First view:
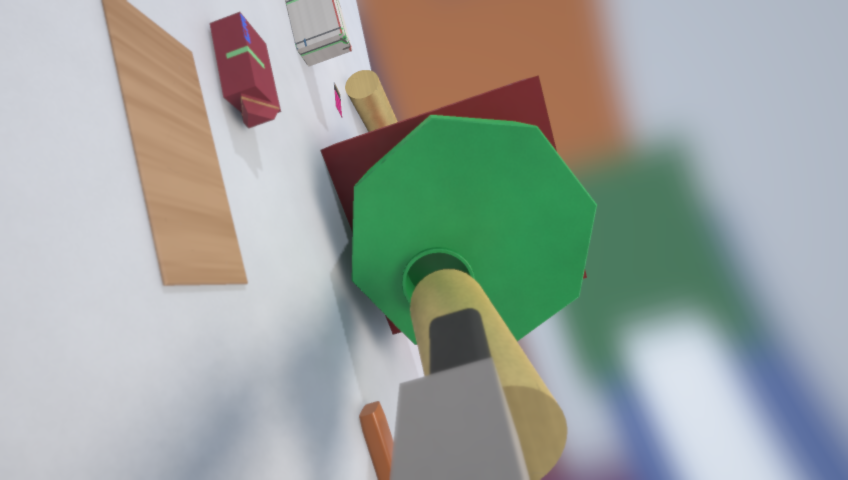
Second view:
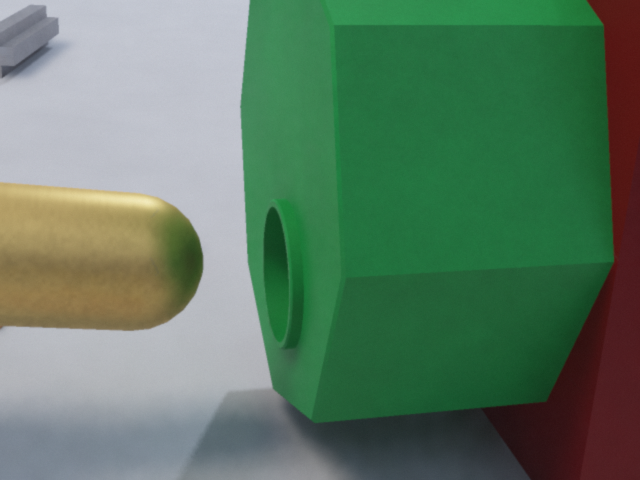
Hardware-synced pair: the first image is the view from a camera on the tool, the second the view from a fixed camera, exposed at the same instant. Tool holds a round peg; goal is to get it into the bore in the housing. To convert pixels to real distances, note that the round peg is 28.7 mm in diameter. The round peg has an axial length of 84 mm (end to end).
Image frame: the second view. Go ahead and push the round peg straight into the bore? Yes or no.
No. Tilt the round peg's tail end 6 degrees down in the image and 5 degrees farther from the camera, pivoting on its leading end. Move the round peg 3 mm down in the image and 1 mm closer to the camera. Then slide it straight in.
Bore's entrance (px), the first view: (438, 283)
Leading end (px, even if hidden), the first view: (442, 292)
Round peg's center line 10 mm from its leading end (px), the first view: (446, 303)
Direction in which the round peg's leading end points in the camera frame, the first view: [-0.14, -0.27, 0.95]
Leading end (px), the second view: (201, 265)
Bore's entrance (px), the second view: (275, 274)
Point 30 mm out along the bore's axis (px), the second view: (133, 282)
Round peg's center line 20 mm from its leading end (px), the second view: (105, 260)
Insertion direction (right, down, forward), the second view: [0.97, -0.05, 0.23]
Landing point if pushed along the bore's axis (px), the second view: (273, 261)
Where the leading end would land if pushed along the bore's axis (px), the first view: (441, 278)
